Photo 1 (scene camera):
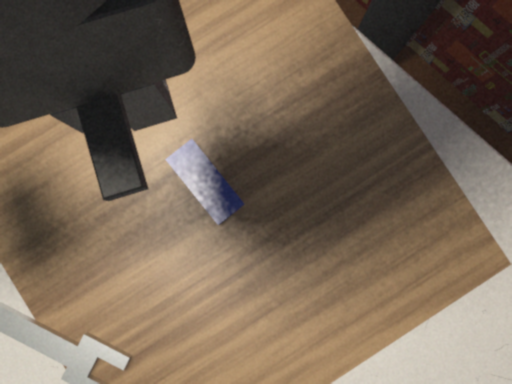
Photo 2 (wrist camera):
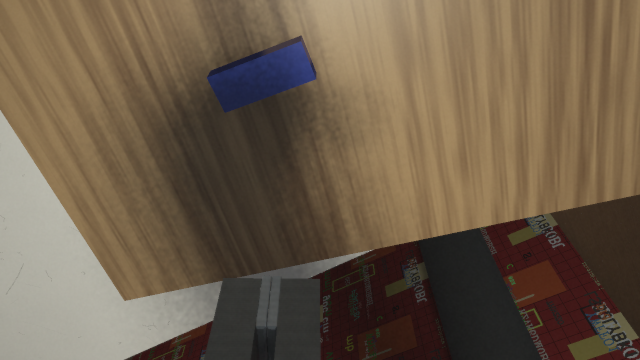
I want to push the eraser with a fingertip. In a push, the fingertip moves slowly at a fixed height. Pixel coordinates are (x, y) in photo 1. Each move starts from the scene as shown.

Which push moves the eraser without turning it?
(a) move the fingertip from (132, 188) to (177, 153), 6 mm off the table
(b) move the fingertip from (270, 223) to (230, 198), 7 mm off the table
(b)

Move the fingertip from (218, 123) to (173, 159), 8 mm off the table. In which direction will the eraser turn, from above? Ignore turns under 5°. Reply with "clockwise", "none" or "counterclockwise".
counterclockwise

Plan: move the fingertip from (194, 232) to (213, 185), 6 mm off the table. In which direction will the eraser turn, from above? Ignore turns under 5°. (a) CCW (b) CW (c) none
a

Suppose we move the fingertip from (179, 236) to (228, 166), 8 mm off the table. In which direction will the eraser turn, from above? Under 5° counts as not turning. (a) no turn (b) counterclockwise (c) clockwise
b

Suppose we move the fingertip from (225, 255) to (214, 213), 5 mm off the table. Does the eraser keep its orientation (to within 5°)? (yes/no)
yes

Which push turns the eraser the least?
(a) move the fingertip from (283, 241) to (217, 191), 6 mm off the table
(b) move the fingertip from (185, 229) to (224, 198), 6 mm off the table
(a)

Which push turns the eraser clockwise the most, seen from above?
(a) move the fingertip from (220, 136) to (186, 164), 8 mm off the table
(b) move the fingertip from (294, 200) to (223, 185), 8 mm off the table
(b)
